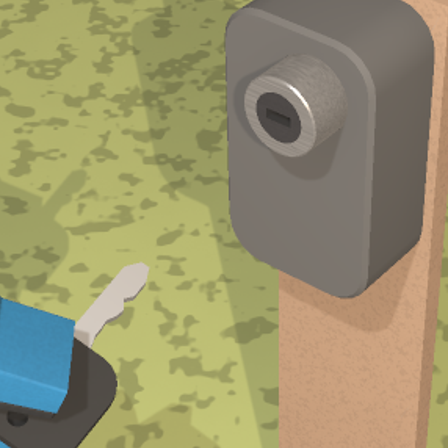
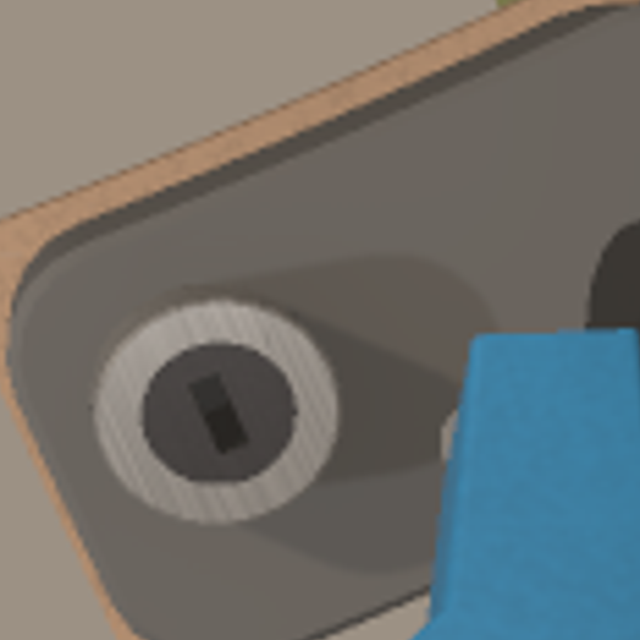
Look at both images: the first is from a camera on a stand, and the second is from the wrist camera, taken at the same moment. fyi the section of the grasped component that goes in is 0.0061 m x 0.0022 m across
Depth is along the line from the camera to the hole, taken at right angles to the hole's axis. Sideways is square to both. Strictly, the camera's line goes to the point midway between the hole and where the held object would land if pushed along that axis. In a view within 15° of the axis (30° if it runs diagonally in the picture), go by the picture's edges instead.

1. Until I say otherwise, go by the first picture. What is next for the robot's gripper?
Swing the grasped component's back end 12 deg toward the top of the picture and 11 deg to the near side, pivoting on its leading end. Roll it 24 deg counterclockwise, as seen from its back end. Move the grasped component 8 mm toward the top of the picture and 9 mm to the near side. Then guide it straight in.
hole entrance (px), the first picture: (278, 117)
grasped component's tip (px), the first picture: (145, 267)
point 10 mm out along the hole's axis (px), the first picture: (249, 138)
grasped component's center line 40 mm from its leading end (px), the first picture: (18, 417)
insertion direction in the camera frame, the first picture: [0.56, -0.51, 0.65]
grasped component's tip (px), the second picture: (458, 440)
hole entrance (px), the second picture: (218, 414)
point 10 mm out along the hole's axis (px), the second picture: (228, 434)
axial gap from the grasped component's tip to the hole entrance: 44 mm
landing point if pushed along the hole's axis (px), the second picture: (364, 349)
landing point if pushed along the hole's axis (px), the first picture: (279, 165)
